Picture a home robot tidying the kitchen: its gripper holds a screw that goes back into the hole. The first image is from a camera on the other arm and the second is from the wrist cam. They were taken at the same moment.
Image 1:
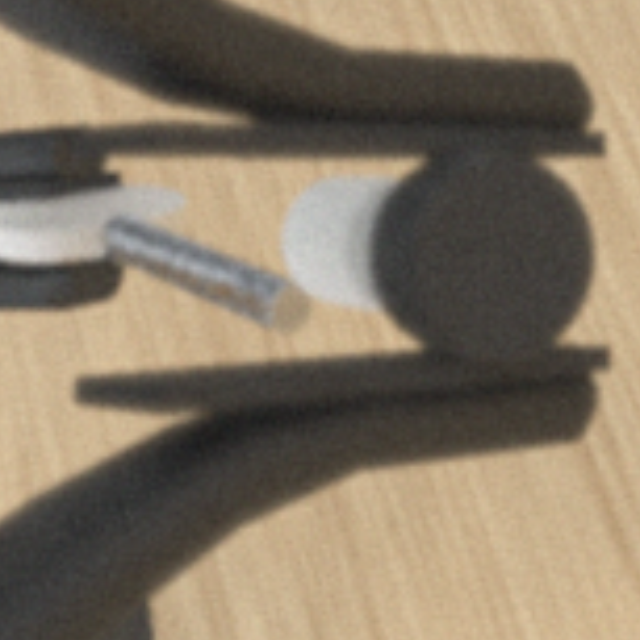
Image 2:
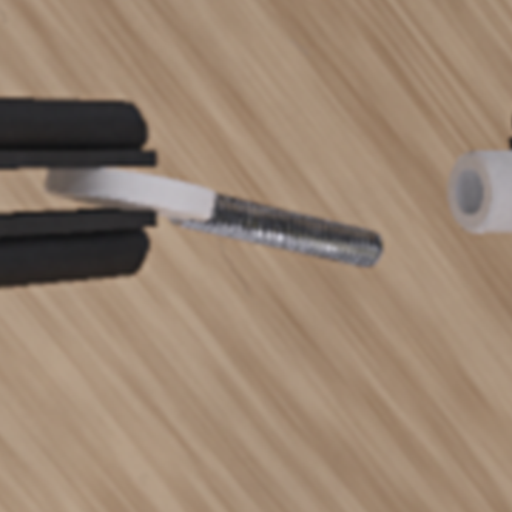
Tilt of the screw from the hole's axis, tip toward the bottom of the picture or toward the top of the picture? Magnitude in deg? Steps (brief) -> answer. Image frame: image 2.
Tip at (370, 249)
30 mm back along its center line: (125, 192)
If it were straight, that would be at (86, 259)
The difference has a component of 65.7 px toward the top of the picture
At about 10.98 px/mm, that's 65.7 / 10.98 = 6.0 mm
Its tail end leans asin(6.0 / 30) = 12° that way, so its tip points toward the bottom of the picture
Final answer: down, 12°
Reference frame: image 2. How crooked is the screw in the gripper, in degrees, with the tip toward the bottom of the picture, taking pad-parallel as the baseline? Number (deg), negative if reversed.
12
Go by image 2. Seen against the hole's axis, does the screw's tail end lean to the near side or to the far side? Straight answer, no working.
near side
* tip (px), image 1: (291, 309)
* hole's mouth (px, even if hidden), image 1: (340, 239)
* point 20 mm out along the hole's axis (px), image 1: (241, 228)
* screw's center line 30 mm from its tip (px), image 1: (84, 221)
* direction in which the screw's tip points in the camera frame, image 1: [0.66, 0.21, -0.72]
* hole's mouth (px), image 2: (469, 192)
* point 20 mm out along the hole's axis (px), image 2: (293, 195)
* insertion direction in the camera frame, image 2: [0.96, -0.01, 0.29]
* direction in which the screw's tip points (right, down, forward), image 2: [0.85, 0.20, 0.49]
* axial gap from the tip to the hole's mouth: 11.4 mm
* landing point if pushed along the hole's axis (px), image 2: (469, 246)
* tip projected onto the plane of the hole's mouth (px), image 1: (352, 322)
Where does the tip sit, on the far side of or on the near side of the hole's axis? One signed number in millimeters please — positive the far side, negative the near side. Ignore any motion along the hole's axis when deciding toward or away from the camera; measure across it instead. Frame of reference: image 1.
1.8
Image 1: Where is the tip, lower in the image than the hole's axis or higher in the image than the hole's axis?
lower
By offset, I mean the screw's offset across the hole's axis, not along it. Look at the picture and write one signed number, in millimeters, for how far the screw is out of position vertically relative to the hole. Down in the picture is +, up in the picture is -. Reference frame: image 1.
+5.3 mm
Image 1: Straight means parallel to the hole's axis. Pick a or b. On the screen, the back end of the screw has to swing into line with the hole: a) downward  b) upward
a
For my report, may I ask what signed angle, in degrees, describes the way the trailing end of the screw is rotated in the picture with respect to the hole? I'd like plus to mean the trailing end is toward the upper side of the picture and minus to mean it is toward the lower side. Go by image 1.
+8°
